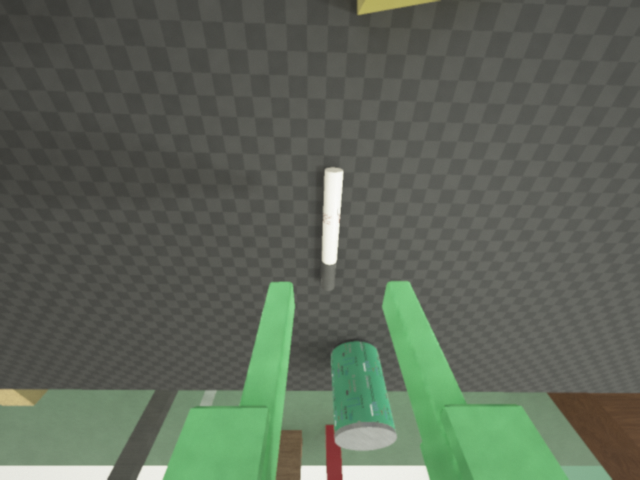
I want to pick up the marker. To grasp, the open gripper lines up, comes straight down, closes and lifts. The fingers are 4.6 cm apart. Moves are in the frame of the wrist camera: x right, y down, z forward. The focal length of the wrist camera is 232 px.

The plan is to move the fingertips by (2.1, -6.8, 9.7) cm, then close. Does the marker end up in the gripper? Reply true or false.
false

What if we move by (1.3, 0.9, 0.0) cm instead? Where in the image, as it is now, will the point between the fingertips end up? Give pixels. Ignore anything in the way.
(364, 312)

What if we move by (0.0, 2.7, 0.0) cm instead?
(338, 346)
